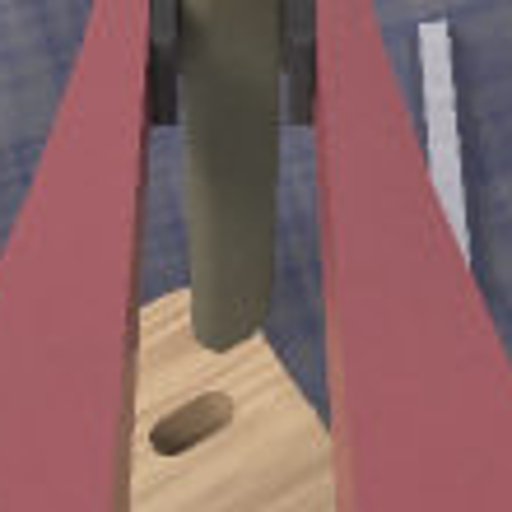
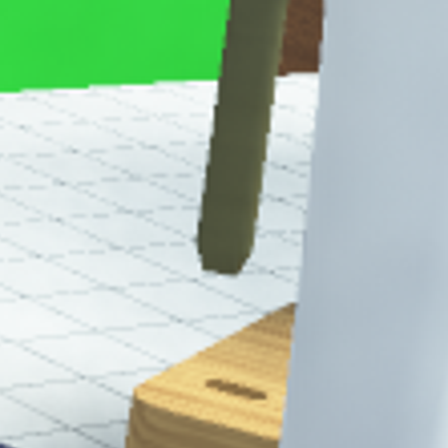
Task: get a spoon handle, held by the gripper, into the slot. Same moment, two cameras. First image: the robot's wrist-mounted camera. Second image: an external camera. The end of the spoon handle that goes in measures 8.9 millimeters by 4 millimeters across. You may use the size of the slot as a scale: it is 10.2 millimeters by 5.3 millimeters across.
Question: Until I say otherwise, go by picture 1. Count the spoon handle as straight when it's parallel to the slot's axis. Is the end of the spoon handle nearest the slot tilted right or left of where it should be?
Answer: left
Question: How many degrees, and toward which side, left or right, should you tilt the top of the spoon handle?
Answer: 7 degrees, left
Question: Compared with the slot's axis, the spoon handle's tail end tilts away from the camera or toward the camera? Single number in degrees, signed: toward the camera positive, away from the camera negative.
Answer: 10
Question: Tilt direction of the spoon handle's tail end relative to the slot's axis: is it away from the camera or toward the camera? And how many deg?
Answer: Toward, 10 degrees
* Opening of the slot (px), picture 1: (192, 423)
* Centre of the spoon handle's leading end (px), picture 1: (232, 336)
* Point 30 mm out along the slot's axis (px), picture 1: (137, 269)
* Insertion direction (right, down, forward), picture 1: [0.16, 0.72, 0.67]
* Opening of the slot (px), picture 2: (236, 389)
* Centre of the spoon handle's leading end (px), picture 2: (220, 273)
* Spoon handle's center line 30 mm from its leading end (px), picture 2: (248, 75)
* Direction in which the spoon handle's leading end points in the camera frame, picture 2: [-0.14, 0.99, 0.01]
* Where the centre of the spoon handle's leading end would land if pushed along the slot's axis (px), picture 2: (205, 374)
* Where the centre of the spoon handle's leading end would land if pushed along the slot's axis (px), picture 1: (256, 414)
